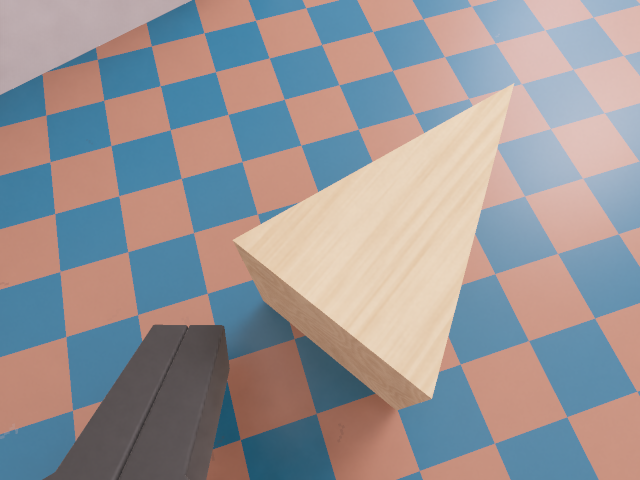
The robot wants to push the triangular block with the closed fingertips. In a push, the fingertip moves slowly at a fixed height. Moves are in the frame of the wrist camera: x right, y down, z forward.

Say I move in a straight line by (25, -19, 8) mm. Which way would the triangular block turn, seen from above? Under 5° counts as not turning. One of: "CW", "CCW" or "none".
CW

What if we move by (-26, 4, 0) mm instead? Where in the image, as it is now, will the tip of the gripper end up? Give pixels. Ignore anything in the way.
(76, 366)

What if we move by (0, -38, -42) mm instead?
(101, 132)

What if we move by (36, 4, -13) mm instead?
(356, 387)
